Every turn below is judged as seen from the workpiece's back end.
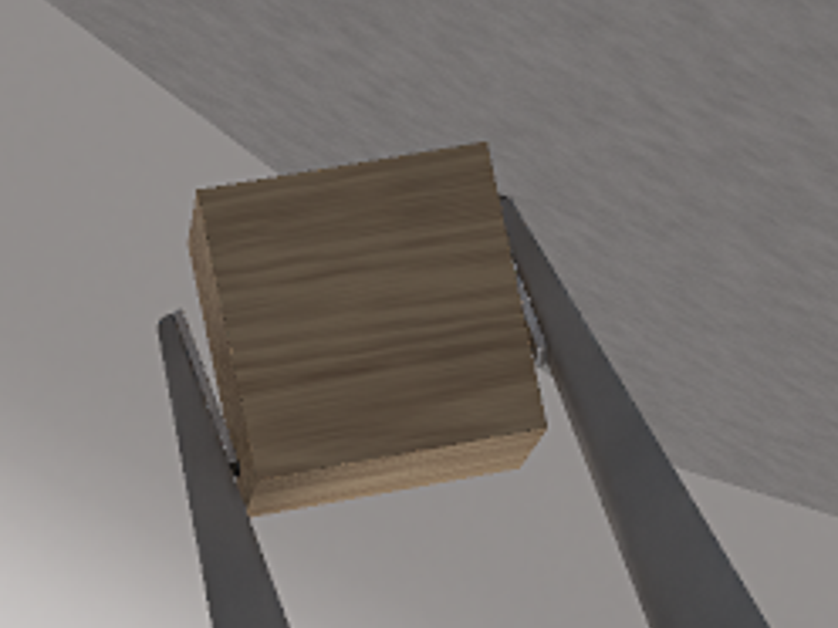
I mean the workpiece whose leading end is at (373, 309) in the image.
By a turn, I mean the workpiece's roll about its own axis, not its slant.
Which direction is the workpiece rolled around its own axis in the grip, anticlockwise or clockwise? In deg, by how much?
9 deg anticlockwise

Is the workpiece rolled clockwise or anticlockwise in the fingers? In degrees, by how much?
9 deg anticlockwise
